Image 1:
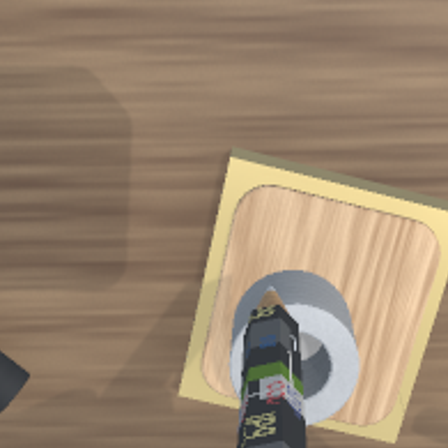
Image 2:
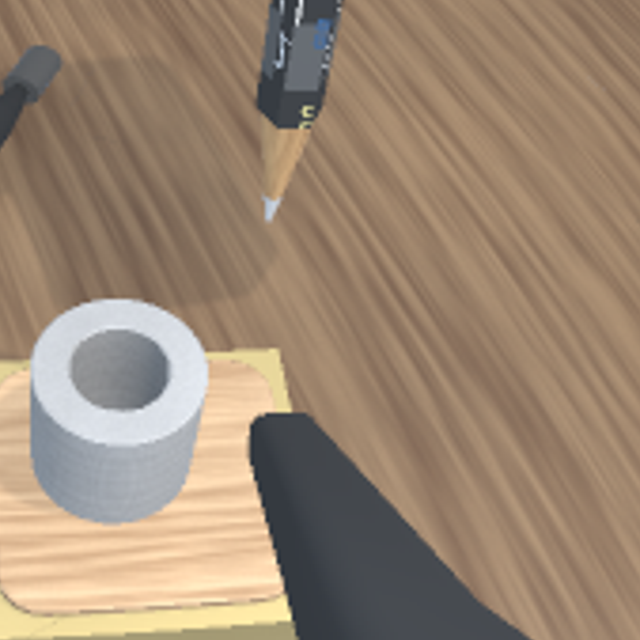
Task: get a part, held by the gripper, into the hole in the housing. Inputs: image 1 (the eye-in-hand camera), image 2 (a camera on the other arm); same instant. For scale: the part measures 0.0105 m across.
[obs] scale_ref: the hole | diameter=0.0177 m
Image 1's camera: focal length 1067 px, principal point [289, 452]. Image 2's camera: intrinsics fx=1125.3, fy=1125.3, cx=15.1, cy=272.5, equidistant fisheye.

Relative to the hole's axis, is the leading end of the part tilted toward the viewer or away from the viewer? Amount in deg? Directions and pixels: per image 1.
Toward, 1°

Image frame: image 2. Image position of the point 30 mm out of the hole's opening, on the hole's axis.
[130, 255]

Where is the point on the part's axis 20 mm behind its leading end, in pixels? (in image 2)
[284, 132]

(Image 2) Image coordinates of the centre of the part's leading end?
[268, 218]

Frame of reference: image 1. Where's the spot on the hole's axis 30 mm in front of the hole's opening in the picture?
[297, 418]

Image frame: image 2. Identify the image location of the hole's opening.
[119, 367]

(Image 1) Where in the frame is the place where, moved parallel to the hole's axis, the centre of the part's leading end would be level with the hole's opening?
[271, 256]

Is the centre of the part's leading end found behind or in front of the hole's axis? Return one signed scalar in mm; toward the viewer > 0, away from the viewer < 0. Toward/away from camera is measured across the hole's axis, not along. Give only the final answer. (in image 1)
27.3

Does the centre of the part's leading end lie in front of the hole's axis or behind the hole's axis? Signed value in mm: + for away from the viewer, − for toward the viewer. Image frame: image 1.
-27.3

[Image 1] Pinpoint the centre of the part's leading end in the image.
[271, 288]

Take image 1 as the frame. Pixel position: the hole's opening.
[294, 367]

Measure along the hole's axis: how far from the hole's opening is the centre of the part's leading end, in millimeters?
24.4 mm

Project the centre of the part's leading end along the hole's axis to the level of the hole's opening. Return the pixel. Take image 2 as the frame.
[248, 308]

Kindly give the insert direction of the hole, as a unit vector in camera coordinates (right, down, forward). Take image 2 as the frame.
[0.02, 0.64, 0.77]

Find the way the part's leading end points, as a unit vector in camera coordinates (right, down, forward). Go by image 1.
[-0.02, -0.45, 0.89]

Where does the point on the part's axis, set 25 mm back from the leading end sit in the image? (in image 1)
[271, 329]
